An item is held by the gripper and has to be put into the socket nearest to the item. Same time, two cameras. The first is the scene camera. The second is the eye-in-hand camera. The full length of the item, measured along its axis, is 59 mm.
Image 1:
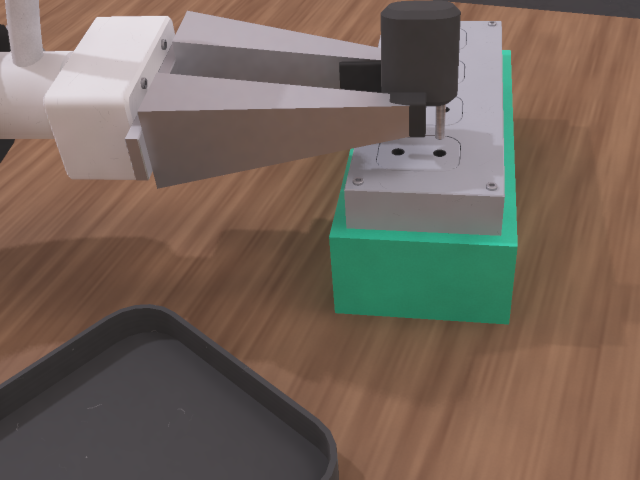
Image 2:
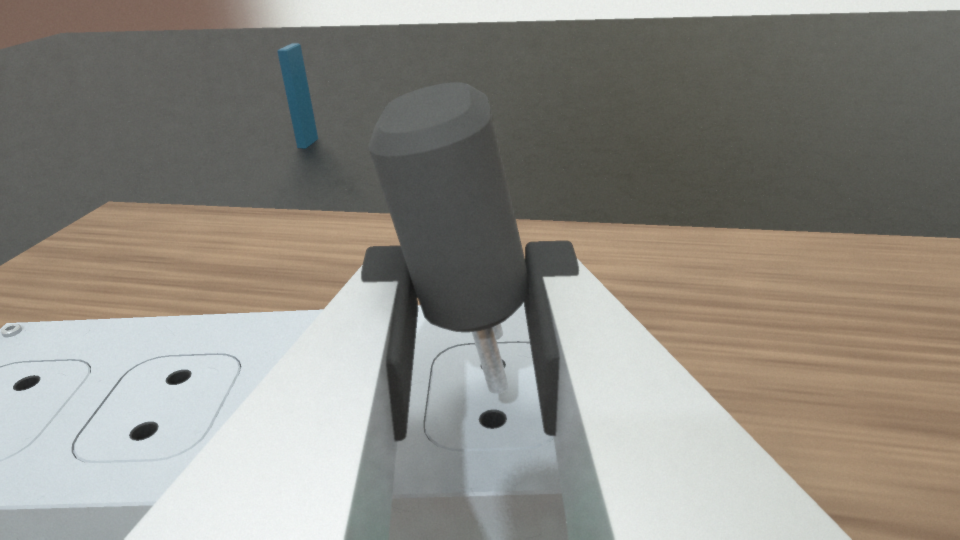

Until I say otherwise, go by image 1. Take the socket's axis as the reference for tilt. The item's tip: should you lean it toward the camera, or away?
away
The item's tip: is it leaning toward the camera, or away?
toward
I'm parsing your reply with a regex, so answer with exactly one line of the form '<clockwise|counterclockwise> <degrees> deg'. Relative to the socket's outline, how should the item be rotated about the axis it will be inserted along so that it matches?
clockwise 3 deg
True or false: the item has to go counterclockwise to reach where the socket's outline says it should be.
False.
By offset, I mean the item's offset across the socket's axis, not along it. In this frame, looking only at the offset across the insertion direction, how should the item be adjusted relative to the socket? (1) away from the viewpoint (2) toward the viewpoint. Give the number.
1
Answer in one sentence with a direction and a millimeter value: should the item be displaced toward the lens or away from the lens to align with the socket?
It should be displaced 1.3 mm away from the lens.
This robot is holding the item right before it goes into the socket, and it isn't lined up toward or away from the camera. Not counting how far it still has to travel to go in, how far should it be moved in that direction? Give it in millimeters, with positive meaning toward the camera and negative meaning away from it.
-1.3 mm
